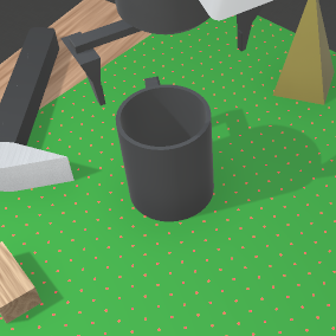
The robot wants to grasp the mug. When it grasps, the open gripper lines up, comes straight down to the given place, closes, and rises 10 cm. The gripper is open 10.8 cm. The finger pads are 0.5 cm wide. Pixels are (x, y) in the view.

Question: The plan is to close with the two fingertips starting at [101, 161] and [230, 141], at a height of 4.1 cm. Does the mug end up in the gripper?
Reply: Yes.
